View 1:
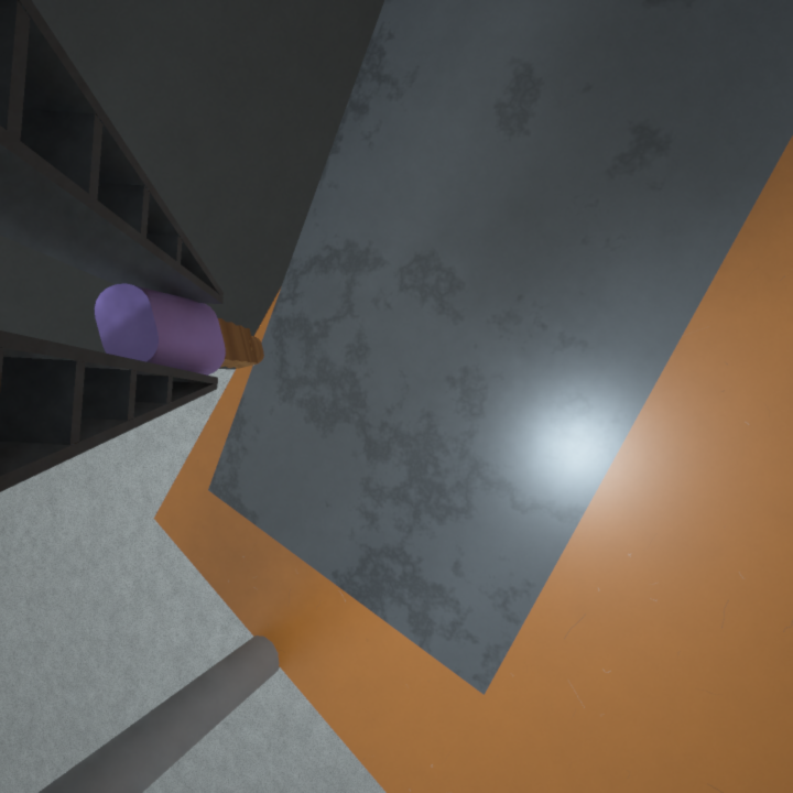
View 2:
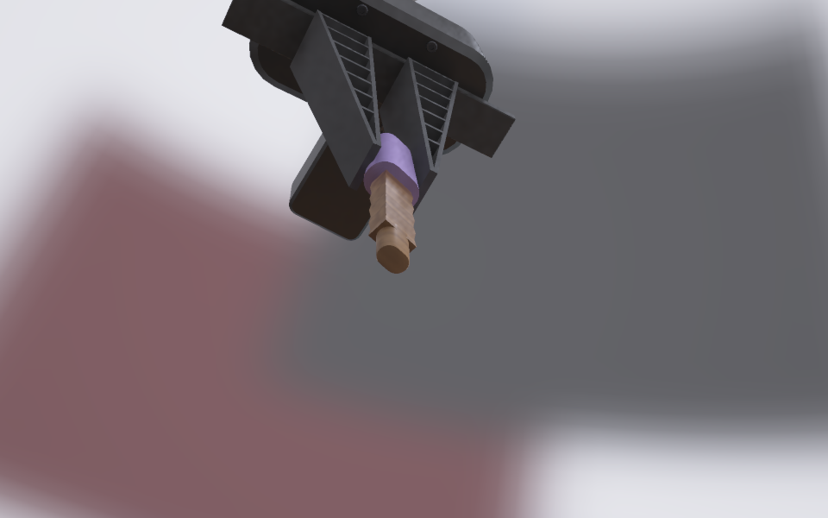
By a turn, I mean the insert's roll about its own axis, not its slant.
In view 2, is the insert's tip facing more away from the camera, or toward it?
Toward

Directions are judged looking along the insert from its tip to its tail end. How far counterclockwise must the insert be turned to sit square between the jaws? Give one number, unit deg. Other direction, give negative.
+17

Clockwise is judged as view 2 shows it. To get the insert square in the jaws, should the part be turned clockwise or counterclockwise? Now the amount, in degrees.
Counterclockwise, 17 degrees

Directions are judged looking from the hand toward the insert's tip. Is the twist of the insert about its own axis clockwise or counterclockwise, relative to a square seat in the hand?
Counterclockwise
